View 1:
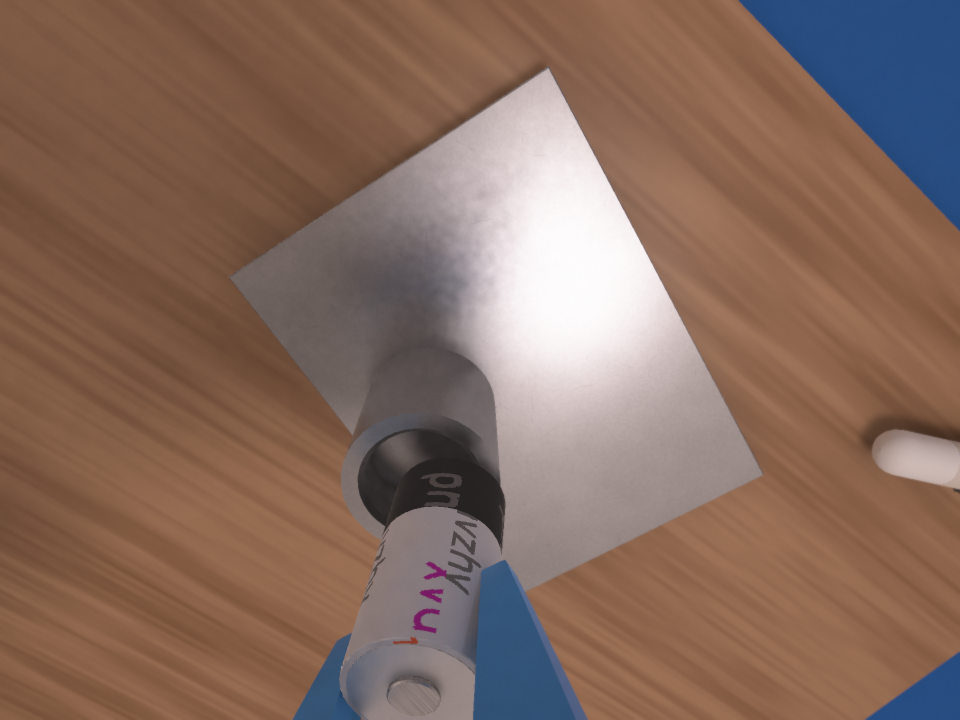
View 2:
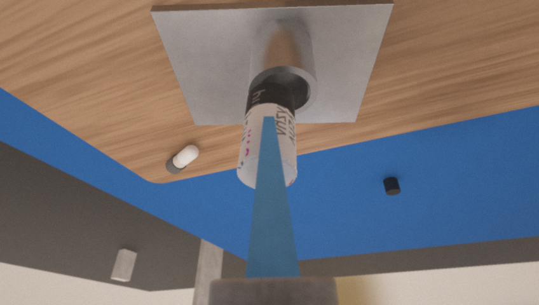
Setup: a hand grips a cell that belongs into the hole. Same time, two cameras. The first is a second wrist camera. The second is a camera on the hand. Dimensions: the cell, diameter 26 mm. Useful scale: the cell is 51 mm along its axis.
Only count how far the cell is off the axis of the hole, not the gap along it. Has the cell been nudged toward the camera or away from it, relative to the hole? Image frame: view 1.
Away from it
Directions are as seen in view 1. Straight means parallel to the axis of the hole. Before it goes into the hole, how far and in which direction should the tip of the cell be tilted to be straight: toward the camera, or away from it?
6° away from the camera
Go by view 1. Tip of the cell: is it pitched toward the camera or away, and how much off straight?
Toward, 6°
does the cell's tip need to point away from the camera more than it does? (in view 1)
yes
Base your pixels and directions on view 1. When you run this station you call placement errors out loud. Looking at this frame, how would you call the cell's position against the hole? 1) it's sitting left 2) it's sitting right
2
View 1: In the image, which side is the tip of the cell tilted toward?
Right
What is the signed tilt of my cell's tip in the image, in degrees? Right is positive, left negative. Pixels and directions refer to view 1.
5°
